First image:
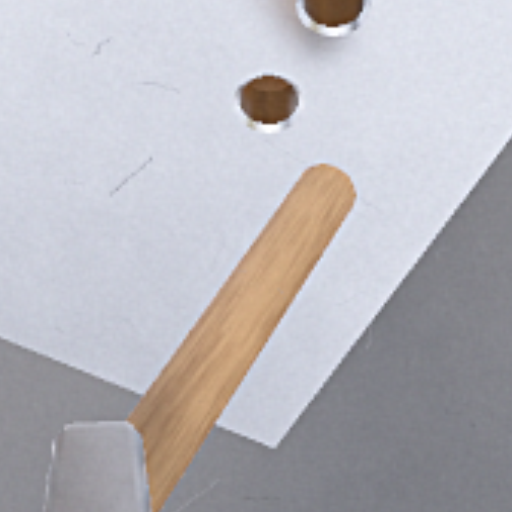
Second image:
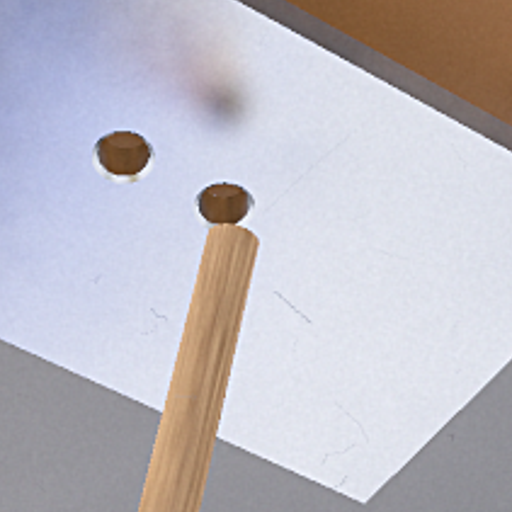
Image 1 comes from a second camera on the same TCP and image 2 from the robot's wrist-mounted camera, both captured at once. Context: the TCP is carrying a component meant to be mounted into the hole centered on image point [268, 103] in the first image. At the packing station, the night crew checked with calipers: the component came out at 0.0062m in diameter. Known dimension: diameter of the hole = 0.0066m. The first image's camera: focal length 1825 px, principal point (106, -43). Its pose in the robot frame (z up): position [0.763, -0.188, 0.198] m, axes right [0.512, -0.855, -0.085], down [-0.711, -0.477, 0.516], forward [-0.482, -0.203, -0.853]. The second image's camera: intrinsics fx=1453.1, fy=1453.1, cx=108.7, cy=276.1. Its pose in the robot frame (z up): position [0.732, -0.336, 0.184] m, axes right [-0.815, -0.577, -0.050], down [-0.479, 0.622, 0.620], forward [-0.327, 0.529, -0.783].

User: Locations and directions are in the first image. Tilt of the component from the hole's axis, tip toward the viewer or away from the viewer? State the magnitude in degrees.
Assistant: 11 degrees away

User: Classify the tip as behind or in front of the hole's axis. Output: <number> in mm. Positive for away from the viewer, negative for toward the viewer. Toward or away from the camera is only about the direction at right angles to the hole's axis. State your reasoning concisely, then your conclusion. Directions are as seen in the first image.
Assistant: The first image: tip at (326, 191), hole at (268, 103)
The second image: tip at (233, 239), hole at (224, 208)
Let g be the gap along the axis, d the offset away from the first image's camera, and s the offset to the right in the first image
s ≈ 6.1 mm
In the first image it looks 8.9 mm out along the axis: 0.58 g + 0.81 d - 0.02 s = 8.9
In the second image it looks 1.0 mm across the axis (right is positive): 1.0 d + 0.08 s = 1.0
Solving: g = 14.8 mm, d = 0.5 mm
So: 0.5
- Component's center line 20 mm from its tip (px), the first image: (264, 284)
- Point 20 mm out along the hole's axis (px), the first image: (266, 219)
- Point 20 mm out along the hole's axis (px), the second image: (226, 308)
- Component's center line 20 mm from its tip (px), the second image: (198, 387)
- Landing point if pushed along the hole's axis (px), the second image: (231, 168)
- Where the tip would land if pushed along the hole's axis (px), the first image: (324, 107)

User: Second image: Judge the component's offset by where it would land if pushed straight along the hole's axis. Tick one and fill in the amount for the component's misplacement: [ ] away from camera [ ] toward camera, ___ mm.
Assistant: Toward camera, 6.0 mm

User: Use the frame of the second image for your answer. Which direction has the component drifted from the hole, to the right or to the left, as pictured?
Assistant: It has drifted to the right.

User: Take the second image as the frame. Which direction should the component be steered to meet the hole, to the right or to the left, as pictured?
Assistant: It should be steered to the left.
